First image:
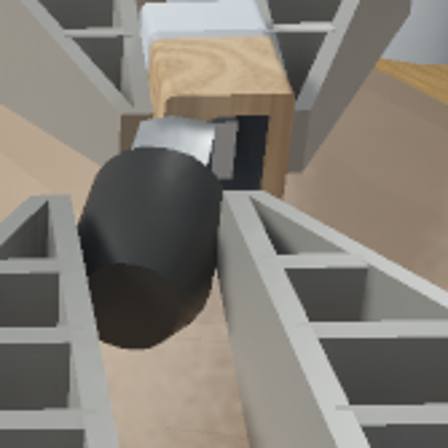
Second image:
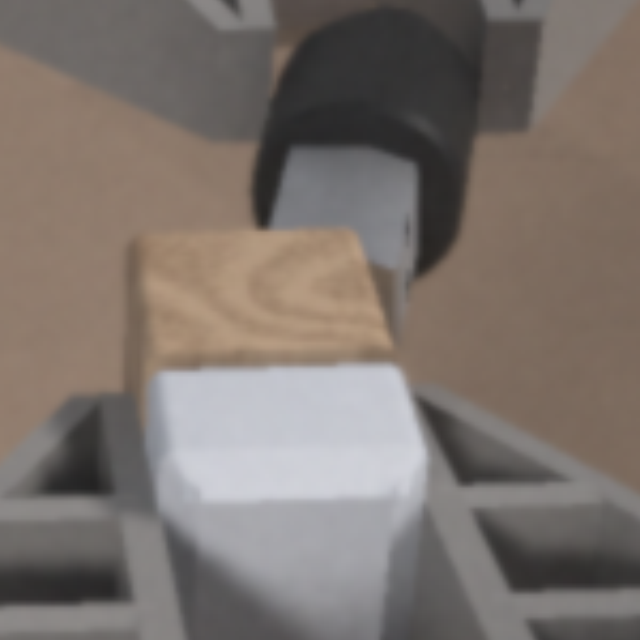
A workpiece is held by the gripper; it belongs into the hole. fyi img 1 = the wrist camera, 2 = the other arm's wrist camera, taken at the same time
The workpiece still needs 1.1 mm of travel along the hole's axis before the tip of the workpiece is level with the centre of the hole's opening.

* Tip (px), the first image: [173, 151]
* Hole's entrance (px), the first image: [225, 154]
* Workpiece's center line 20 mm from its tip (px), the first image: [145, 249]
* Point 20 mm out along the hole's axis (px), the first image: [258, 264]
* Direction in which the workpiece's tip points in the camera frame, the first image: [0.27, -0.53, 0.81]
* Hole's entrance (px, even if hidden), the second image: [237, 338]
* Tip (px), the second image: [332, 309]
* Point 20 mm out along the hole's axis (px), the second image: [203, 181]
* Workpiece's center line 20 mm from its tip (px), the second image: [369, 140]
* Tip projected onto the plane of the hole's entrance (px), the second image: [334, 318]
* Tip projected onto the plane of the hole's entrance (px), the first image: [171, 146]
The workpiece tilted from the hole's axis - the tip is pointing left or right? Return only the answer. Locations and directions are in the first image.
Right
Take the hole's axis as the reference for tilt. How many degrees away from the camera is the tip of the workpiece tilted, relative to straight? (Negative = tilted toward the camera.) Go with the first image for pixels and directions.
7°
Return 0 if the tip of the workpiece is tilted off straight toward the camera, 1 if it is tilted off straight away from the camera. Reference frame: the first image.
1
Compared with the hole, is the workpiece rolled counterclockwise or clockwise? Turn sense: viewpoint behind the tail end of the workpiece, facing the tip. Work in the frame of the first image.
Clockwise
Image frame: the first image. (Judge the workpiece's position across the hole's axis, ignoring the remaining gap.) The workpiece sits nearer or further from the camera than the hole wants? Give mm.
Nearer, 2.6 mm.
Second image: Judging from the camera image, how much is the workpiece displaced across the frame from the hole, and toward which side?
5.5 mm toward the right
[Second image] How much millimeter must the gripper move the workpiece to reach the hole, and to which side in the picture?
5.5 mm to the left
